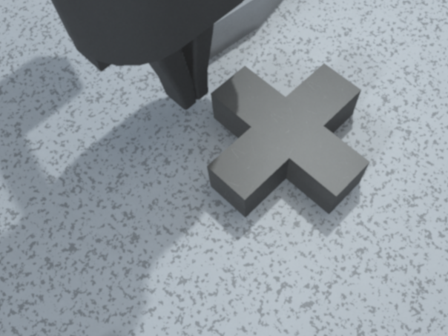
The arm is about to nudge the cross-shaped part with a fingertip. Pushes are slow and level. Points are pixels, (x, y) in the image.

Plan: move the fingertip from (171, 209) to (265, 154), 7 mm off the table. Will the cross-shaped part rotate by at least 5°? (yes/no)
no
